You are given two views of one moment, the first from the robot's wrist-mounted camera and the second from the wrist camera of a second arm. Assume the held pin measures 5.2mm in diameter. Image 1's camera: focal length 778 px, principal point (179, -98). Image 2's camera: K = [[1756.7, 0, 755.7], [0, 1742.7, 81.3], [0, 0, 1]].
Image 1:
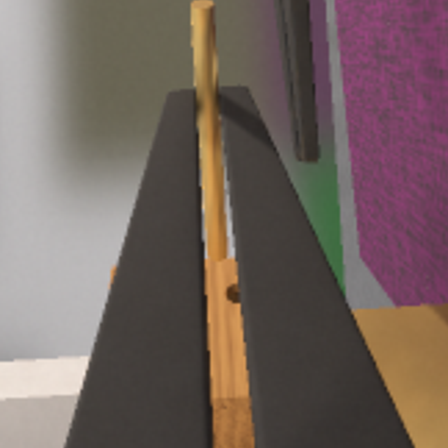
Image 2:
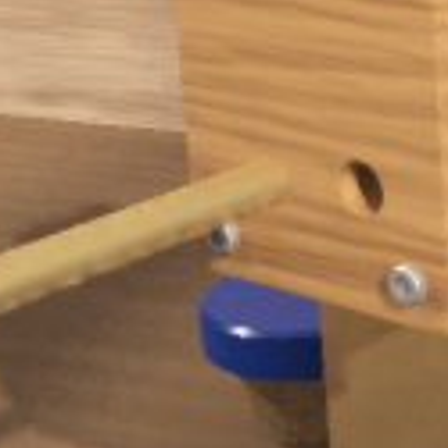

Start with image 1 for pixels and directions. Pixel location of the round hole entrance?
(239, 293)
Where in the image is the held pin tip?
(217, 253)
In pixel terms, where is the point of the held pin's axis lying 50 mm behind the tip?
(205, 67)
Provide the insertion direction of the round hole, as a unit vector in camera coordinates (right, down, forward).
[0.07, 0.96, 0.28]
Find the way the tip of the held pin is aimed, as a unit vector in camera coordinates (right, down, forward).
[0.07, 0.96, 0.28]
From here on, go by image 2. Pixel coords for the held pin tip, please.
(274, 180)
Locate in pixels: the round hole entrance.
(360, 189)
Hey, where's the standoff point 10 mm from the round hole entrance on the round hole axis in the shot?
(296, 215)
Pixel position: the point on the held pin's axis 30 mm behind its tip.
(34, 271)
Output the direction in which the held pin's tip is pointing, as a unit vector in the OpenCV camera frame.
[0.53, -0.24, 0.81]
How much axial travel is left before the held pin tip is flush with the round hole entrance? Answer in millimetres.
12.4 mm
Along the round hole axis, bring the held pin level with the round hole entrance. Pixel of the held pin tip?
(356, 149)
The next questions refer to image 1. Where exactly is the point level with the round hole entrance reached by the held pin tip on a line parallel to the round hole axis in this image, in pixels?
(220, 295)
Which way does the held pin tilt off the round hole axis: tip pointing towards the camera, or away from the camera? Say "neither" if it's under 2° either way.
neither
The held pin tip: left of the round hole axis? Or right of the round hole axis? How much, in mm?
left, 4.7 mm
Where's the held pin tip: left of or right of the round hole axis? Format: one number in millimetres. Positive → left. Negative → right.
4.7
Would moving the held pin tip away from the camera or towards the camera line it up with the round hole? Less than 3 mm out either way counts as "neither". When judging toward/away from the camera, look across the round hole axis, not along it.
neither
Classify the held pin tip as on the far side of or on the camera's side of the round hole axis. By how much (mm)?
camera's side, 0.4 mm
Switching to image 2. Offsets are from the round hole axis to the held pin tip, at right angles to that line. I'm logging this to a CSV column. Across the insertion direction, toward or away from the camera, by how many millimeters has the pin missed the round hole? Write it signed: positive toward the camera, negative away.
1.7
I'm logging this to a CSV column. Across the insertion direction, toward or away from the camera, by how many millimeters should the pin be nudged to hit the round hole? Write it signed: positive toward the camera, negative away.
-1.7
